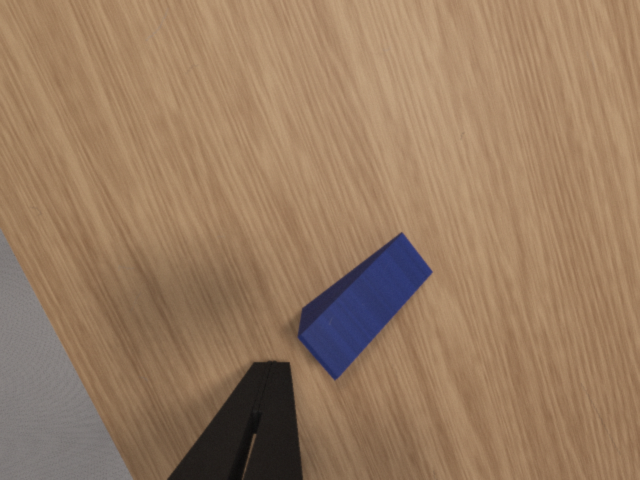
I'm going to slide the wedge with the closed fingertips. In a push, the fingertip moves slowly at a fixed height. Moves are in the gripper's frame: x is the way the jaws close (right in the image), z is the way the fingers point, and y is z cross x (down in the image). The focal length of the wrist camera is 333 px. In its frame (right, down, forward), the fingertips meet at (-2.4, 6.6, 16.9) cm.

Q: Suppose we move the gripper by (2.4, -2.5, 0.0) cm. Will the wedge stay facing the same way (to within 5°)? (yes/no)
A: yes

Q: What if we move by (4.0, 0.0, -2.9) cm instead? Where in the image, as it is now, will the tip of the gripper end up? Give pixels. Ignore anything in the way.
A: (356, 407)

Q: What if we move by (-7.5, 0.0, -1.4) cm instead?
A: (108, 386)

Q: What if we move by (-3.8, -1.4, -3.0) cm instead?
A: (169, 378)

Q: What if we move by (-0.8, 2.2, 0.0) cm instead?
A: (258, 408)
